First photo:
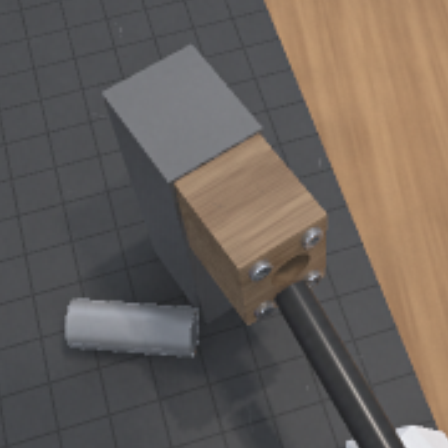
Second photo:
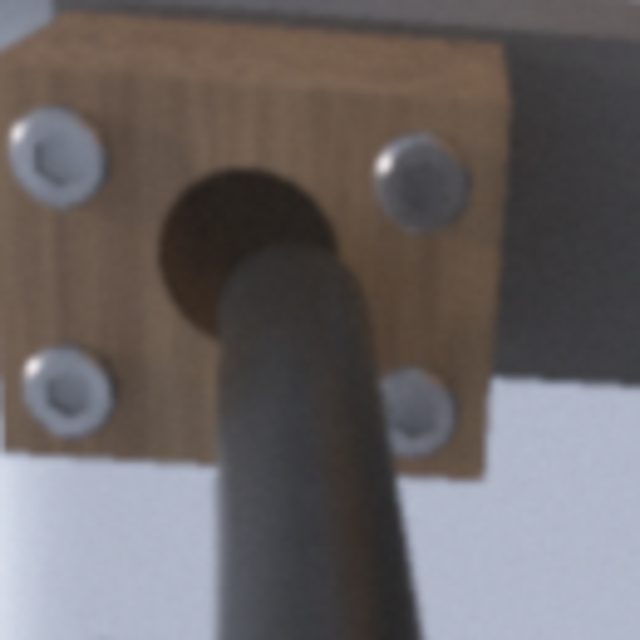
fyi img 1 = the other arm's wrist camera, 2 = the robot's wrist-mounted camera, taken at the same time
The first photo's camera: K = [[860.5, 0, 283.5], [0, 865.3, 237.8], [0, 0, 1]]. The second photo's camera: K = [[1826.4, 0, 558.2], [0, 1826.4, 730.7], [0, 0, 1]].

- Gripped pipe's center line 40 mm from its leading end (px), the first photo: [366, 420]
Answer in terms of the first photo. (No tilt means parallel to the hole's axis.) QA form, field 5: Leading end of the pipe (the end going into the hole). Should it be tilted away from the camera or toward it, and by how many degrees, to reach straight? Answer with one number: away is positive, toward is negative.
4.5°
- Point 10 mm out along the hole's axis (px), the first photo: [312, 297]
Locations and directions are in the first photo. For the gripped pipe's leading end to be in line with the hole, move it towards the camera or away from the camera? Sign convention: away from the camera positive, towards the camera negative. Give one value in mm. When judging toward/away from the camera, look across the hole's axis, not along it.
-2.7
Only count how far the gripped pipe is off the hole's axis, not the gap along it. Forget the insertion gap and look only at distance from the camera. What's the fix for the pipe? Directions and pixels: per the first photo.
Move it toward the camera.
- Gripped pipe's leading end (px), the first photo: [290, 291]
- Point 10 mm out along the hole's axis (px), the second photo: [233, 295]
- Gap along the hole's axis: 3.7 mm
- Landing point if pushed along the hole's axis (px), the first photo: [282, 281]
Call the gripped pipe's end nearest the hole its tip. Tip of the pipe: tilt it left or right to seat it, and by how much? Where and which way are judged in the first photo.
Left by 7.2°
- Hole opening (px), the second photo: [249, 260]
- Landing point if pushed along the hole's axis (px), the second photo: [299, 303]
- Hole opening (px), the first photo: [290, 270]
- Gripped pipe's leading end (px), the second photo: [295, 317]
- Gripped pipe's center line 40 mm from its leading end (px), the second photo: [315, 601]
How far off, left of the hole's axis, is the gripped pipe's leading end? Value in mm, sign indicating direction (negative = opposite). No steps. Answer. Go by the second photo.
-3.3
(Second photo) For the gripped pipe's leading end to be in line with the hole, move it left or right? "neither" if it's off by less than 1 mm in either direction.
Left
